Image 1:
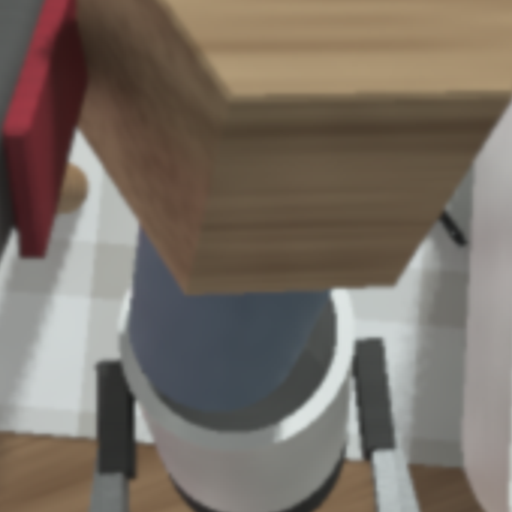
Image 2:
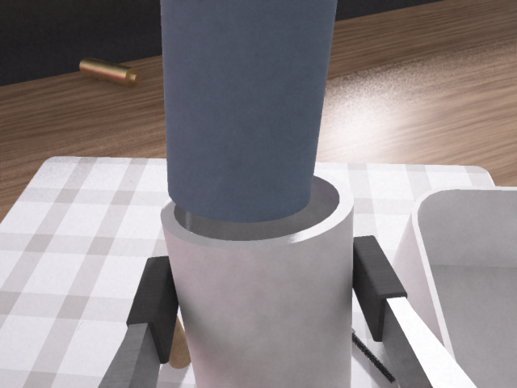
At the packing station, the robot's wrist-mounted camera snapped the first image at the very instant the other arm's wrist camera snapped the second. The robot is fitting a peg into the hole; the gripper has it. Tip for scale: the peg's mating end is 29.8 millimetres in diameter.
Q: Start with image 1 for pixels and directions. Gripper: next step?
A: Tilt the peg's tail end 8.4° to the left and 2.5° away from the viewer, pivoting on its tip. Move the peg 3 mm to the right. Then slide it straight in.
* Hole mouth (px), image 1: [236, 328]
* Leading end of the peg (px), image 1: [216, 321]
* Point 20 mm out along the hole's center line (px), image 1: [229, 290]
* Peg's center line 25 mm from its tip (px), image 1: [230, 274]
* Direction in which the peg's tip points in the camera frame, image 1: [-0.12, 0.50, 0.85]
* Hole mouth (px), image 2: [256, 198]
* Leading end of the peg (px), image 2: [240, 188]
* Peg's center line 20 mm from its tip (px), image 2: [244, 91]
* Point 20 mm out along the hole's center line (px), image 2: [246, 103]
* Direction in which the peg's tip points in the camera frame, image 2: [-0.06, 0.91, 0.42]
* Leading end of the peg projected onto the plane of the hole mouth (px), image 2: [241, 198]
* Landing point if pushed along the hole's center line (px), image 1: [217, 326]
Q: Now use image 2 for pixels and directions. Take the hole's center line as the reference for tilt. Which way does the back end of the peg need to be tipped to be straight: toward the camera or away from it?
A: The back end needs to be tipped away from the camera.
